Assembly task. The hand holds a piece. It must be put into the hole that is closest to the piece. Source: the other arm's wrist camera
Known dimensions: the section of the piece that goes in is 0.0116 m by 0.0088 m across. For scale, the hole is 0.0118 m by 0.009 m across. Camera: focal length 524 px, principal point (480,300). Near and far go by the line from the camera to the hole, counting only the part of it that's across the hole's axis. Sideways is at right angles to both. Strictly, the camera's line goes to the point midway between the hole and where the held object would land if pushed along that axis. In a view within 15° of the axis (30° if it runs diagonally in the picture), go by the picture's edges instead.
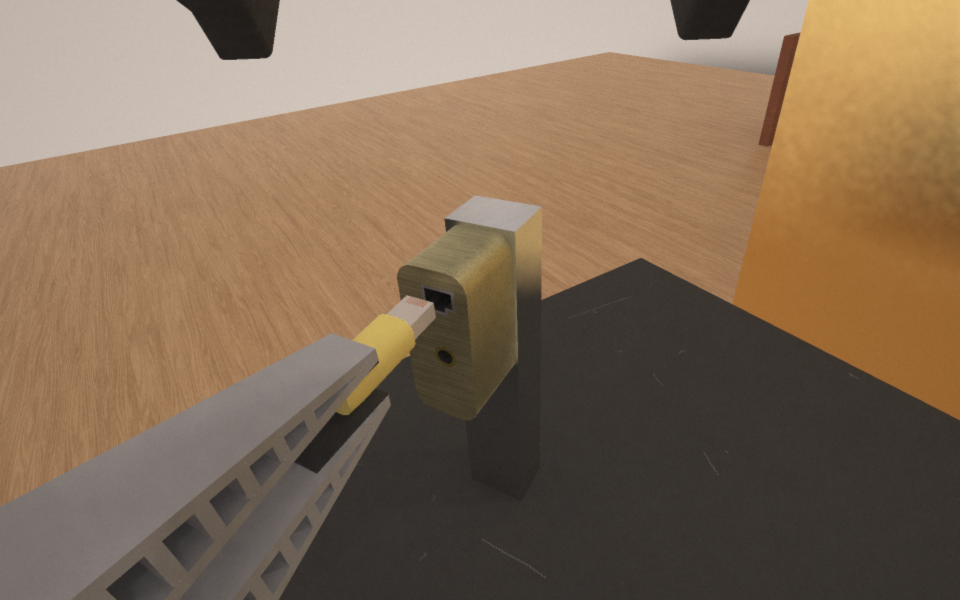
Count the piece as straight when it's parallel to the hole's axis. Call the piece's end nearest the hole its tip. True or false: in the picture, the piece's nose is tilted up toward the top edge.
True
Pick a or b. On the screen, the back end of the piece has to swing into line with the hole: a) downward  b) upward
b
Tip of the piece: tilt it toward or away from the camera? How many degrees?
Away, 2.3°
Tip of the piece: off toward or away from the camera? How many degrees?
Toward, 2.3°
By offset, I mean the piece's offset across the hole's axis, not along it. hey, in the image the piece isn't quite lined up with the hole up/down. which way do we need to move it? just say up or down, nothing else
down
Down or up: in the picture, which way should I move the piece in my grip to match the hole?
down
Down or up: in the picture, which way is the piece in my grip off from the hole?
up
